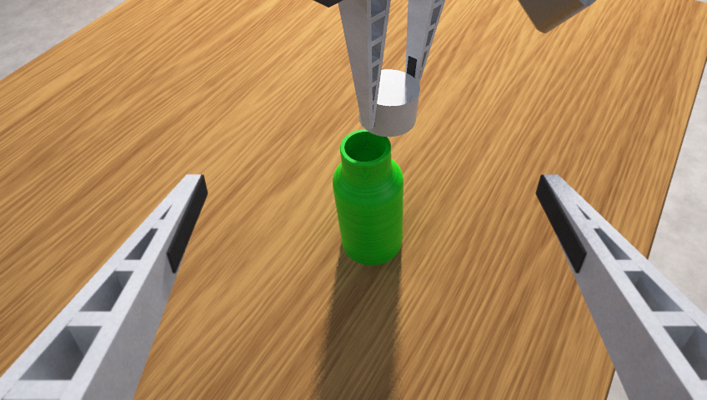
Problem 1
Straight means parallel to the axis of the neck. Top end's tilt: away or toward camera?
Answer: away
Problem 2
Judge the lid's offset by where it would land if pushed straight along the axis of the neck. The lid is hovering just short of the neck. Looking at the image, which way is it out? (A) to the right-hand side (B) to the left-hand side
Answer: A
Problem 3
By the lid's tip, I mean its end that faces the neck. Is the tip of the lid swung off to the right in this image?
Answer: No.
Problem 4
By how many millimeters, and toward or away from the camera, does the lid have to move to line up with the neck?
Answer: 16.3 mm toward the camera.
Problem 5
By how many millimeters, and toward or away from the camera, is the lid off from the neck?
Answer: 16.3 mm away from the camera.
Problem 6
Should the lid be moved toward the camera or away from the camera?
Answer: toward the camera
